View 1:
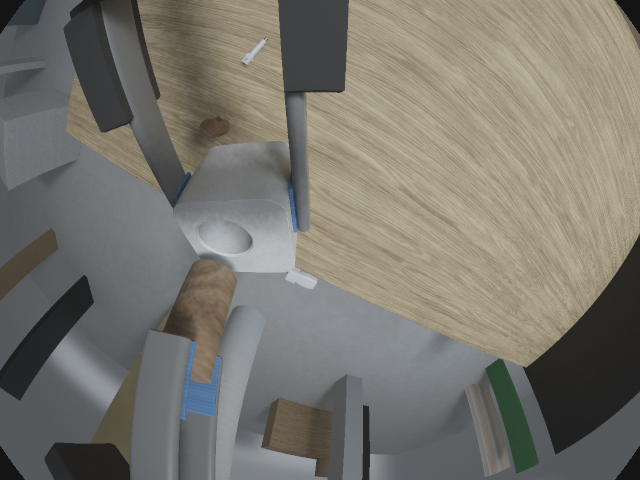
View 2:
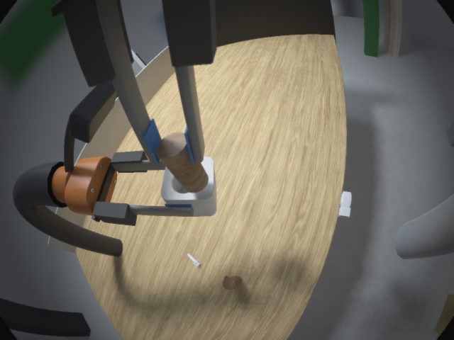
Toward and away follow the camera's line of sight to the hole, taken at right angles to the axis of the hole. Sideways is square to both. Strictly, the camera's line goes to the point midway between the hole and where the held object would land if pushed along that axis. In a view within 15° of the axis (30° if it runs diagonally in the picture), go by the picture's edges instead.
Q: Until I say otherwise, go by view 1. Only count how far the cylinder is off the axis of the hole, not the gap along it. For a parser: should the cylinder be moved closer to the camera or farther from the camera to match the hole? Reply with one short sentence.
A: It should be moved closer to the camera.
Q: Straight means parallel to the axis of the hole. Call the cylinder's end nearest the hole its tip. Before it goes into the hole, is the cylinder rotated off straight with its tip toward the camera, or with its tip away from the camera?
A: It's rotated with its tip away from the camera.
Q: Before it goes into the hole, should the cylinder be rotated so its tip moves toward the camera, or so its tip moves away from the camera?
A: It should be rotated so its tip moves toward the camera.
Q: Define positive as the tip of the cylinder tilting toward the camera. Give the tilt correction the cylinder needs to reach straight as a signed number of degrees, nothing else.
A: 10
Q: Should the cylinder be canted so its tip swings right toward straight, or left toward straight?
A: Left
